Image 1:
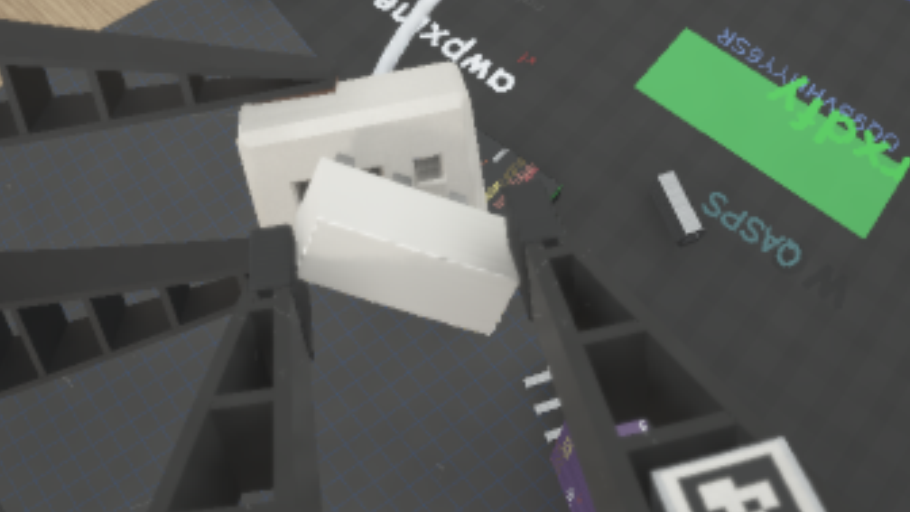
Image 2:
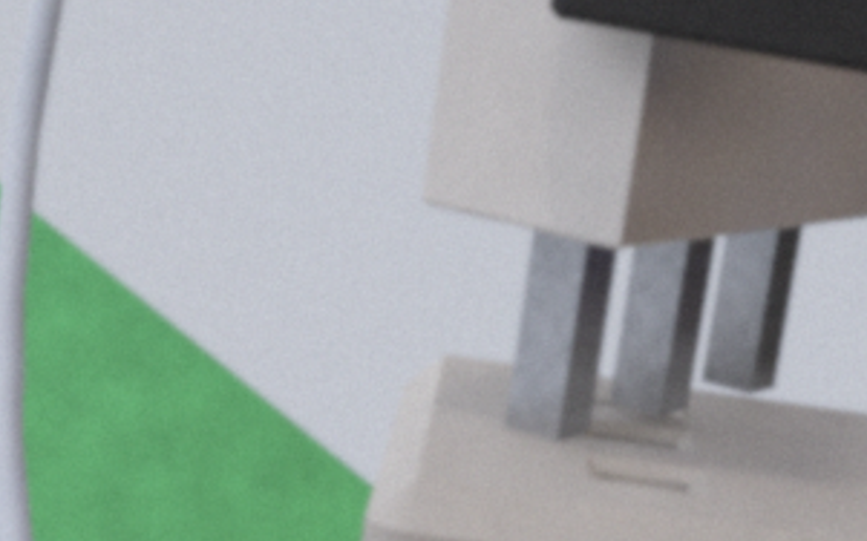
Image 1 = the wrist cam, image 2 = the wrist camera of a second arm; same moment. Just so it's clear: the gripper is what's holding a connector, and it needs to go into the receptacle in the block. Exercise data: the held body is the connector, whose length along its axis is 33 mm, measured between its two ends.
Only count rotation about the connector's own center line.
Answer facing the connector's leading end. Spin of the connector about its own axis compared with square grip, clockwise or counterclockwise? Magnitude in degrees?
counterclockwise, 31°
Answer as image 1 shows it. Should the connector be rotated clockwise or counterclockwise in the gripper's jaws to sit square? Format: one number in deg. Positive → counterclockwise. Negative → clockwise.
31
